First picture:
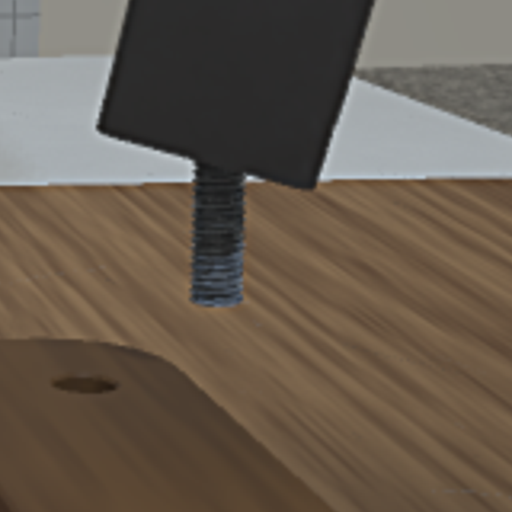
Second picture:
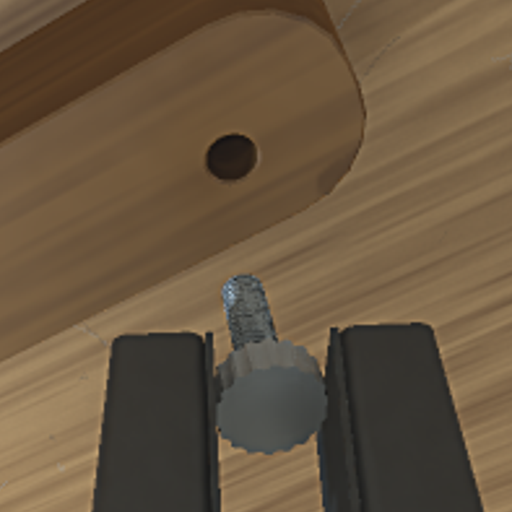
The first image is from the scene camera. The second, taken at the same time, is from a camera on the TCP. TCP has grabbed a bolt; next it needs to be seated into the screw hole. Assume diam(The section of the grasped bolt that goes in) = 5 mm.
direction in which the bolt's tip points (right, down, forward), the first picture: [0.03, 0.97, 0.24]
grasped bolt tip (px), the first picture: (215, 301)
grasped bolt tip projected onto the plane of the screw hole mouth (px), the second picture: (232, 246)
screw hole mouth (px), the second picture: (232, 159)
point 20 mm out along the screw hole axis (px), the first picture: (94, 176)
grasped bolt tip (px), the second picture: (242, 290)
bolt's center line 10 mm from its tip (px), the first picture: (218, 195)
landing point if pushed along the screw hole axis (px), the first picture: (210, 395)
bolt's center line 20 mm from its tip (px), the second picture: (269, 399)
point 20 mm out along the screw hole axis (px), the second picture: (257, 260)

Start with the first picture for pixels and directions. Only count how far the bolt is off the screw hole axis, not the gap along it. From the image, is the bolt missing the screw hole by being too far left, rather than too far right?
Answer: No

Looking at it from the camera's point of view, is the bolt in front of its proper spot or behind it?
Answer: front
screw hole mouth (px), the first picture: (84, 383)
